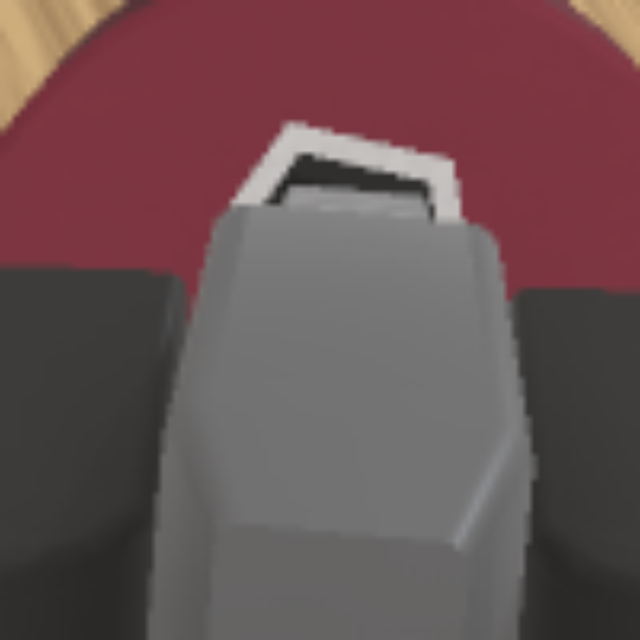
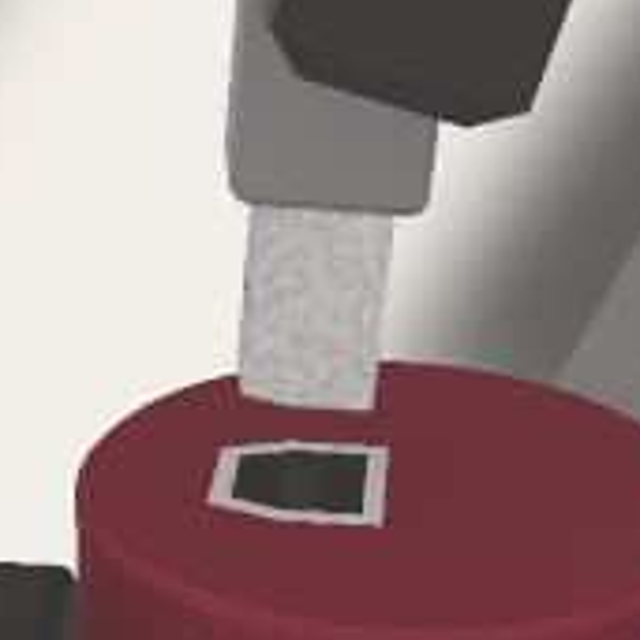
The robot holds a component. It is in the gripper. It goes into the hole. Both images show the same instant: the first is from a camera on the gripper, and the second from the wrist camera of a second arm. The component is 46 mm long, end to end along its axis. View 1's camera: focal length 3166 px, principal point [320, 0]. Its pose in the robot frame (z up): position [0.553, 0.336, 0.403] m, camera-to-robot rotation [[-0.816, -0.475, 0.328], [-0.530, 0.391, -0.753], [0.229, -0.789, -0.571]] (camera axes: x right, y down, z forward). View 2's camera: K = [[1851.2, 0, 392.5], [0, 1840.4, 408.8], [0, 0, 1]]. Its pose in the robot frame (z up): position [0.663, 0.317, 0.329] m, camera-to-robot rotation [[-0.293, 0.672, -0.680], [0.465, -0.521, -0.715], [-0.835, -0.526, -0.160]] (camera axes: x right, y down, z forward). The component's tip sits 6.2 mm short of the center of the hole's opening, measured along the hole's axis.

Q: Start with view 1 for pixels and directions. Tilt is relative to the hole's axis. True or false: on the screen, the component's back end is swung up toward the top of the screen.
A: False
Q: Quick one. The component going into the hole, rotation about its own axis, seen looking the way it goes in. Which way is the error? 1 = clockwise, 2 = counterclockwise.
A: 2
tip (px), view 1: [349, 273]
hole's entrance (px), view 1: [345, 251]
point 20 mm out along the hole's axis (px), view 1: [348, 336]
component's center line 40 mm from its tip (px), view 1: [336, 580]
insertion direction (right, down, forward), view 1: [0.00, -0.08, 1.00]
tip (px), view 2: [302, 381]
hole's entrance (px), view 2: [299, 480]
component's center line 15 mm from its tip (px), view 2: [328, 130]
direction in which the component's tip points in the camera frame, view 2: [-0.11, 0.91, 0.39]
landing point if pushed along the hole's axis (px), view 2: [298, 479]
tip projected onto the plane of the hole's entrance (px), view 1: [348, 249]
